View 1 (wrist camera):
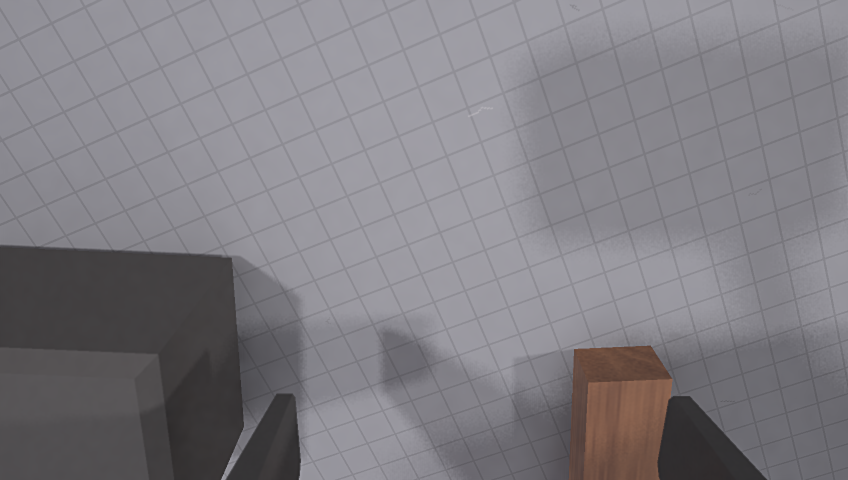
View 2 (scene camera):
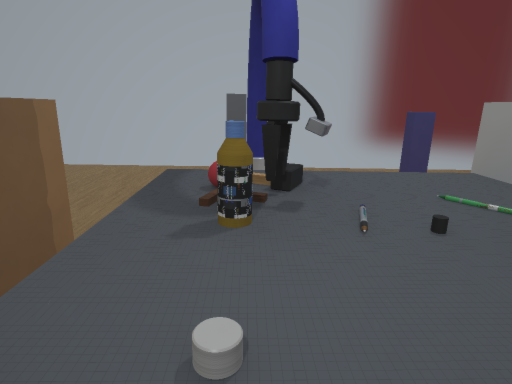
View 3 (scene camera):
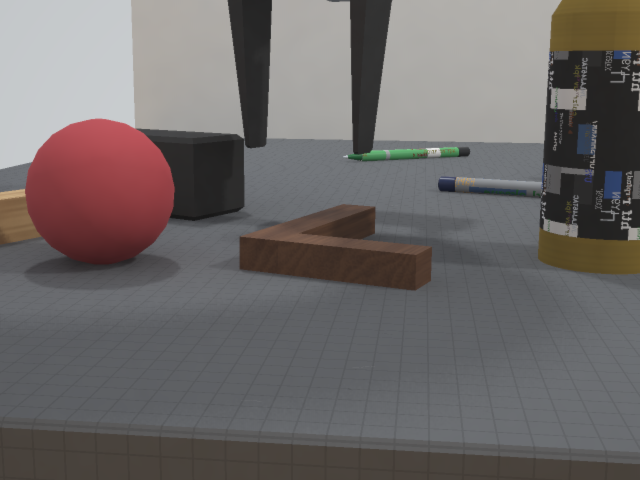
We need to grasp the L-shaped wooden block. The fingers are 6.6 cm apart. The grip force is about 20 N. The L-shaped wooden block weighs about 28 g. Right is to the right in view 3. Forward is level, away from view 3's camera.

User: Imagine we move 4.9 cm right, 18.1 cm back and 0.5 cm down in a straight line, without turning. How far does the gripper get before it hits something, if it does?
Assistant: All the way
